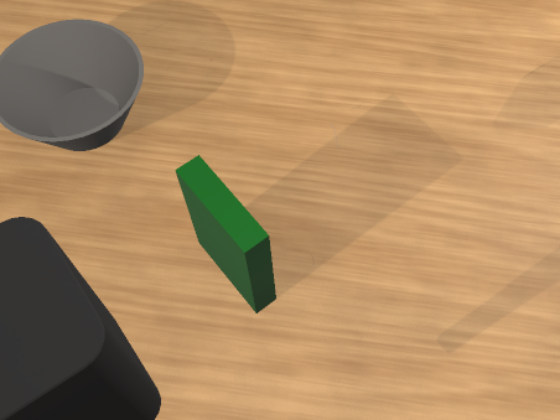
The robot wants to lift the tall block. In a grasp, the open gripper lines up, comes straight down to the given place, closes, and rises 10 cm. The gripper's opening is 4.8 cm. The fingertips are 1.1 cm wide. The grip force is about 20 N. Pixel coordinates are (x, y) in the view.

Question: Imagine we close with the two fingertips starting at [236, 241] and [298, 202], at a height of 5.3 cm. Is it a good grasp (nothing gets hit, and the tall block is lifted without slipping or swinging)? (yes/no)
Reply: no
